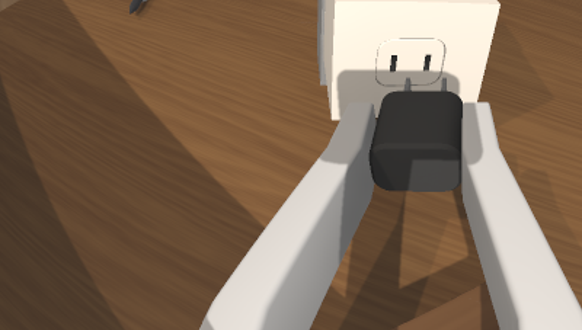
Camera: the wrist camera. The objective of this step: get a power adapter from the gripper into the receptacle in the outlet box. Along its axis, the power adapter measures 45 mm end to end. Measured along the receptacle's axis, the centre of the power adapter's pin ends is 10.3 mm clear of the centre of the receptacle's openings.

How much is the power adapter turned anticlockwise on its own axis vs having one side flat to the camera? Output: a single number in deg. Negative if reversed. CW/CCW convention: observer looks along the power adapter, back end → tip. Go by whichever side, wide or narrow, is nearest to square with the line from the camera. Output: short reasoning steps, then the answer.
Across its tip, its midline runs from (406, 84) to (446, 84)
Square to the camera, that would run from (406, 81) to (446, 87)
So it's rolled about 9° anticlockwise
So: 9
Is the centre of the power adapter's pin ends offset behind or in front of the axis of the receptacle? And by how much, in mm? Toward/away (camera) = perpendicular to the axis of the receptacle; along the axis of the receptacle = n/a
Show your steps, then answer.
Tip at (426, 84), receptacle at (410, 63)
Gap along the axis ≈ 10.3 mm
Pushed straight in, it lands at (420, 68)
Its miss has a component of 8.7 px away from the viewer
Scale that way ≈ 2.19 px/mm
Offset = 8.7 / 2.19 = 4.0 mm
So: Behind, 4.0 mm
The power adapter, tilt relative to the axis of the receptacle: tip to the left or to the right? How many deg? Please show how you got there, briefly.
Tip at (426, 84)
30 mm back along its center line: (419, 137)
If it were straight, that would be at (449, 140)
The difference has a component of 26.4 px to the left
At about 3.25 px/mm, that's 26.4 / 3.25 = 8.1 mm
Its back end leans asin(8.1 / 30) = 16° that way, so its tip points to the right
So: Right, 16°
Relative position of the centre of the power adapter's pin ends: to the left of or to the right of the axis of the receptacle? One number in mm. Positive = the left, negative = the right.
-2.6
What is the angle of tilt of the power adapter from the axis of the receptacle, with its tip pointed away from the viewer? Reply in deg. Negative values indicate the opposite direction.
9
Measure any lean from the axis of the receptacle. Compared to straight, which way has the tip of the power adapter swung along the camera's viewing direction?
Away from the camera
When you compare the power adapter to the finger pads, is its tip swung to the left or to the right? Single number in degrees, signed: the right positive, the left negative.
0
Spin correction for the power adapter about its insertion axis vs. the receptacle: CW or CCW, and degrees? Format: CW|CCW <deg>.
CW 10
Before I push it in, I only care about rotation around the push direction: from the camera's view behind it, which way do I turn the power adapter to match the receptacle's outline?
Clockwise
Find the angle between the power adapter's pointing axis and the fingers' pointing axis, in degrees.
0°
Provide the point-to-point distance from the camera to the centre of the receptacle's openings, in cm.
18.0 cm
